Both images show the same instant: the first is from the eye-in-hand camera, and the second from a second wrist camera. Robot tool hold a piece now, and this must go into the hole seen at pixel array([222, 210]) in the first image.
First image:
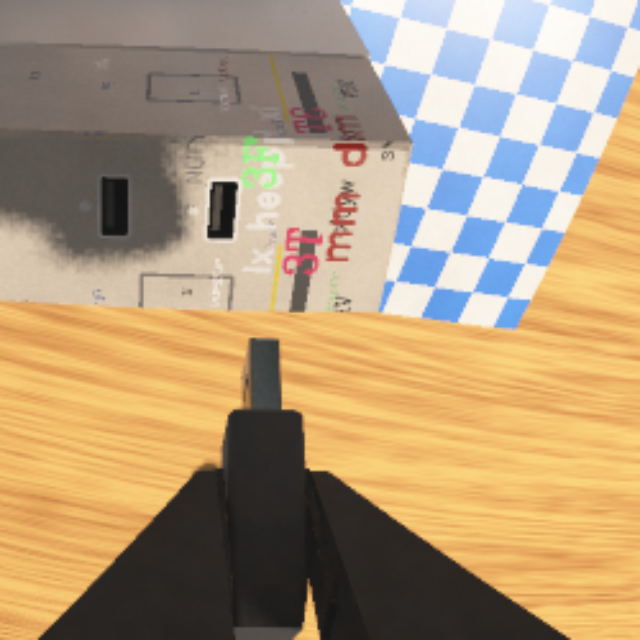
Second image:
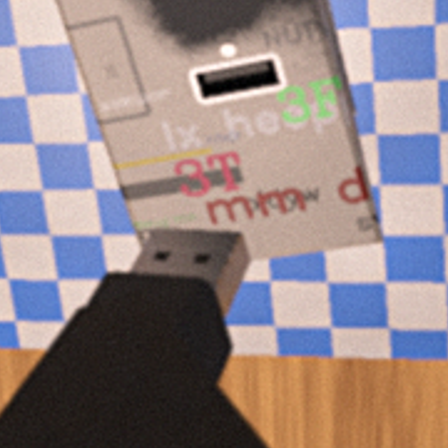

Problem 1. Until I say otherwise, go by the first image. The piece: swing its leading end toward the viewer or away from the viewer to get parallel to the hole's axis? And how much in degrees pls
away, 17 degrees

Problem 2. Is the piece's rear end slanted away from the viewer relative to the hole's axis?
yes

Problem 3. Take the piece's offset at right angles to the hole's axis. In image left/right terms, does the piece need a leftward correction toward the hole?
Yes

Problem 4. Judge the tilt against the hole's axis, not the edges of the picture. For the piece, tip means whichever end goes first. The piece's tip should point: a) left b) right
a

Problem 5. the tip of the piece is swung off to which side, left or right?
right

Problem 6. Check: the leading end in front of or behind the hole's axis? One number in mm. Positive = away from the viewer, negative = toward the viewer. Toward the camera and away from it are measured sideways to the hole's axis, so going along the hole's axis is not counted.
+7

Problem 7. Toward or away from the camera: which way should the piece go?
Toward the camera
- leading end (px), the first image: (259, 357)
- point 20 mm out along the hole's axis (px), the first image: (227, 279)
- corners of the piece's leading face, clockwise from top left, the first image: (249, 336), (280, 337), (269, 376), (241, 376)
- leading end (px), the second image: (202, 243)
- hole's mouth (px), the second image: (237, 79)
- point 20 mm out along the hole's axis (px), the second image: (238, 151)
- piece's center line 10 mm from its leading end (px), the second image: (174, 297)
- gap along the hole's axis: 32 mm
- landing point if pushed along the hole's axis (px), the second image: (206, 113)
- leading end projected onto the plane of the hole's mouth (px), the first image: (246, 239)
